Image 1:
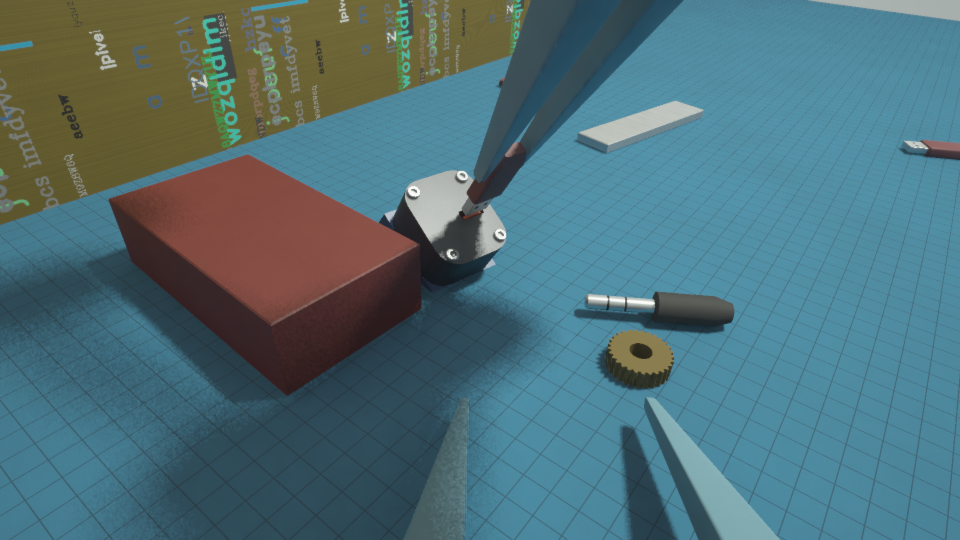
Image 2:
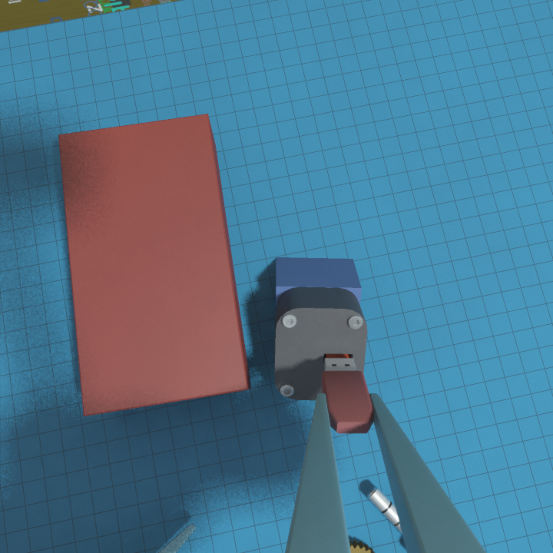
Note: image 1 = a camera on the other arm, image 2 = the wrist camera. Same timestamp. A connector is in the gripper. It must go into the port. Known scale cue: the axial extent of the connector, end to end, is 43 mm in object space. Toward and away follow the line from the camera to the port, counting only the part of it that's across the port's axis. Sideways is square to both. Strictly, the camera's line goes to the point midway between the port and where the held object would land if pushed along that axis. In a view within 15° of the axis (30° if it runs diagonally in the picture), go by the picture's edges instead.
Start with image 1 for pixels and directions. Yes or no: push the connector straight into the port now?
Yes. It's lined up and straight, so push it straight in.
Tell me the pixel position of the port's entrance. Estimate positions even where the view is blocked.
x=471, y=212
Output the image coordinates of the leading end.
x=473, y=208
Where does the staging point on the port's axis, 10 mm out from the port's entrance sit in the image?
x=479, y=200
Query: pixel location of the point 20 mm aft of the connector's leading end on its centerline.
x=490, y=183
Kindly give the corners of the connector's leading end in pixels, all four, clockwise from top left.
x=460, y=208, x=481, y=200, x=486, y=208, x=466, y=216
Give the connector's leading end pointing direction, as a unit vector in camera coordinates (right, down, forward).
[-0.37, 0.45, 0.81]
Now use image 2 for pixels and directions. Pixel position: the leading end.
x=338, y=362
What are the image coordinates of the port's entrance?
x=338, y=358
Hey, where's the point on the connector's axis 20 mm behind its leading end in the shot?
x=344, y=389
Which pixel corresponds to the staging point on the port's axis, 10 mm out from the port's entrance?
x=340, y=371
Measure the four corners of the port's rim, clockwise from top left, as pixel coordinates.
x=323, y=353, x=353, y=354, x=352, y=364, x=323, y=363
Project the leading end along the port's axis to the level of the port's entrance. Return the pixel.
x=338, y=358
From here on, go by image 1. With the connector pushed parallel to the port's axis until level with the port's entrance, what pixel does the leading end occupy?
x=471, y=212
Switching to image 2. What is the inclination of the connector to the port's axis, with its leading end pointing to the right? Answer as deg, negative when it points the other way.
0
